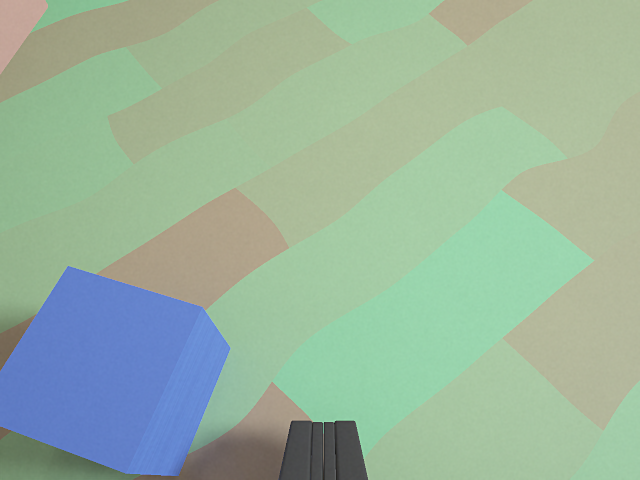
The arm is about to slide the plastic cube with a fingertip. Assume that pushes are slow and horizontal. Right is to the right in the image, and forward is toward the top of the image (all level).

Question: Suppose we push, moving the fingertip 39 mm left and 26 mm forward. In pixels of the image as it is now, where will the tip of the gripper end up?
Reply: [171, 338]

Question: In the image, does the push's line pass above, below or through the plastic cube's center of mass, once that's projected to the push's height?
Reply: Above it

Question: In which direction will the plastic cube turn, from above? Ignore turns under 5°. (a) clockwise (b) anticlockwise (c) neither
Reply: b

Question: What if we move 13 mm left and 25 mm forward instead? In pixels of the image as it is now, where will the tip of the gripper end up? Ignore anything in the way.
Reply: [273, 339]
